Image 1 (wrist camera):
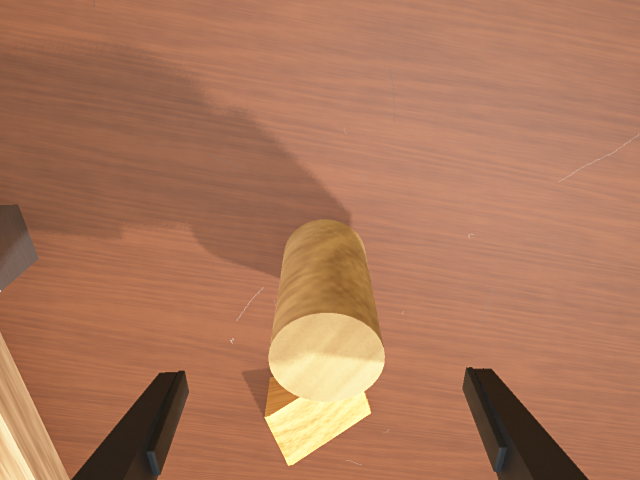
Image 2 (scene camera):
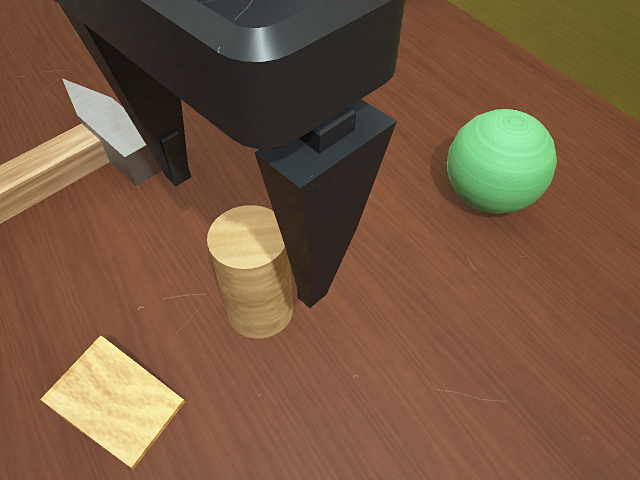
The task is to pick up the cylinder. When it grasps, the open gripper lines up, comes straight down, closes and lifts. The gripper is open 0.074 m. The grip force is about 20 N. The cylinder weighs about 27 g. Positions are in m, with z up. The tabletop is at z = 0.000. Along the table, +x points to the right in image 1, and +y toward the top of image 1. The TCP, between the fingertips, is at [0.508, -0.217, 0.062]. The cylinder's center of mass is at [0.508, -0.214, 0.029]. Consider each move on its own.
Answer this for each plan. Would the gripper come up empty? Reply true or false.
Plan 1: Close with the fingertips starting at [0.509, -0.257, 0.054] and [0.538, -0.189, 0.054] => true
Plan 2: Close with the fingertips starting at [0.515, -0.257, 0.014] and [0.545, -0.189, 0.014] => true
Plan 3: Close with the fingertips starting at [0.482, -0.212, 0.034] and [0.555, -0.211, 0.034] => false
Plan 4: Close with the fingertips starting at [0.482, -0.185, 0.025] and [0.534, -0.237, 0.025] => false
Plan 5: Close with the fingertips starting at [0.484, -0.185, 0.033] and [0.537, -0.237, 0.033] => false
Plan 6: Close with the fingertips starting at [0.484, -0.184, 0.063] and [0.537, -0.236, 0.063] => true
